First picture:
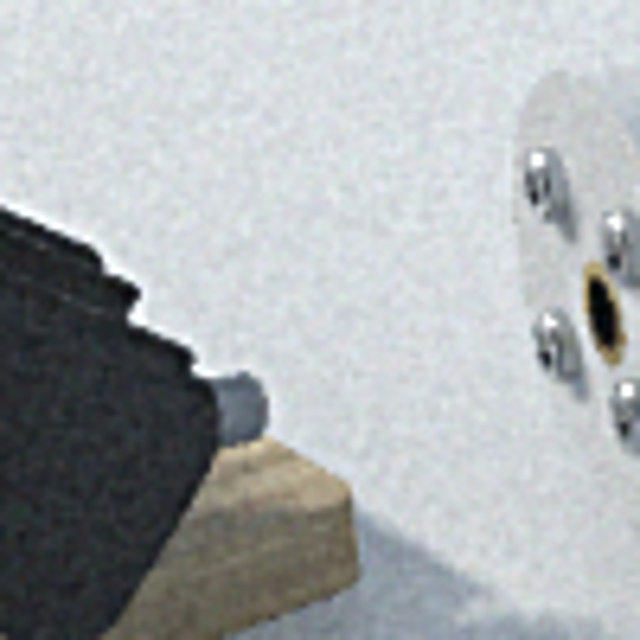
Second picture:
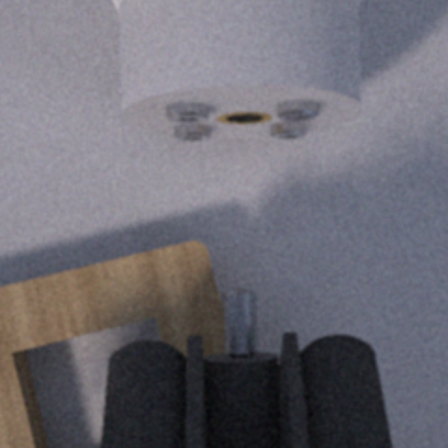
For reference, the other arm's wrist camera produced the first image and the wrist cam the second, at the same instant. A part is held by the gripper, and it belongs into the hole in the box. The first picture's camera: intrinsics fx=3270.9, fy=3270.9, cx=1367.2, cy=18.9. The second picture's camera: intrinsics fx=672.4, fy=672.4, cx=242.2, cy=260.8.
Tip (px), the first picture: (262, 403)
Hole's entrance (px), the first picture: (603, 313)
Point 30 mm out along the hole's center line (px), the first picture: (229, 401)
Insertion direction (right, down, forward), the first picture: [0.82, -0.17, 0.55]
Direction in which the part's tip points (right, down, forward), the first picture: [0.82, -0.17, 0.55]
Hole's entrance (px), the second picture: (244, 118)
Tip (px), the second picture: (239, 288)
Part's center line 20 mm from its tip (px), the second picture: (243, 412)
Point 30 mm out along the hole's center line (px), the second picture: (249, 306)
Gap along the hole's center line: 27.2 mm
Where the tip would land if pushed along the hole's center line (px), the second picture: (235, 120)
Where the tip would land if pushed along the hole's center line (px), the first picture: (597, 323)
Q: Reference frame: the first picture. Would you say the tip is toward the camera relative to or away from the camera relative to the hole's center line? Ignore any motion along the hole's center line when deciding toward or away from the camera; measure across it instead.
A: Away
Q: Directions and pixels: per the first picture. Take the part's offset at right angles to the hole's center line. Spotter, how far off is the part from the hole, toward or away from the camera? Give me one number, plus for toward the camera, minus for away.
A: -2.0 mm
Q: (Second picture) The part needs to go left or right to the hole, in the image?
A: Right
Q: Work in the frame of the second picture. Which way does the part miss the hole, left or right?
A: left
